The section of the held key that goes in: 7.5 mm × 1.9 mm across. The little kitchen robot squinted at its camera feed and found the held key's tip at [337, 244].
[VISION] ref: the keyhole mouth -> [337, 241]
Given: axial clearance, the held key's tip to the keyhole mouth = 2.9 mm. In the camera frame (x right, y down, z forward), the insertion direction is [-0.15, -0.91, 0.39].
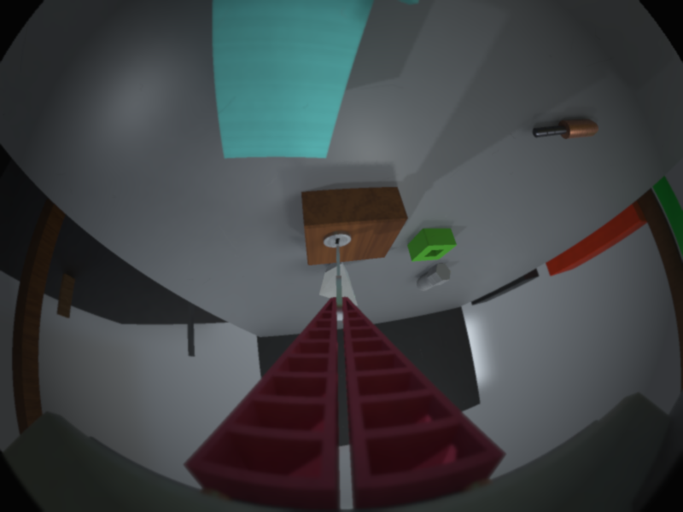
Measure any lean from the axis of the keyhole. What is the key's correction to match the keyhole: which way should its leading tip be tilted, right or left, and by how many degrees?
Left, 6 degrees
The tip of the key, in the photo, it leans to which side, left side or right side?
right
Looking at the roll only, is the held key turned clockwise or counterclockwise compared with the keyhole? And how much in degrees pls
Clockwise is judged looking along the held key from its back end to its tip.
Can't tell exactly from this view: somewhere between 17° clockwise and 23° counterclockwise. I'd look again from closer, or from another side.
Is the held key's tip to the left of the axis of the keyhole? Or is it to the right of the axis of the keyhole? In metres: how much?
0.0002 m left
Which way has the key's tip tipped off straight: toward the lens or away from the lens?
Away from the lens, by 6°.
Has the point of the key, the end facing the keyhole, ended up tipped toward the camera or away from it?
Away from it
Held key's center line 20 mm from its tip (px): [338, 273]
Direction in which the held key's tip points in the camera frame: [-0.03, -0.87, 0.49]
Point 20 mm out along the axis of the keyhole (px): [342, 270]
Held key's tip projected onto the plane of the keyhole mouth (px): [337, 240]
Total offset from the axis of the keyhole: 0.0006 m
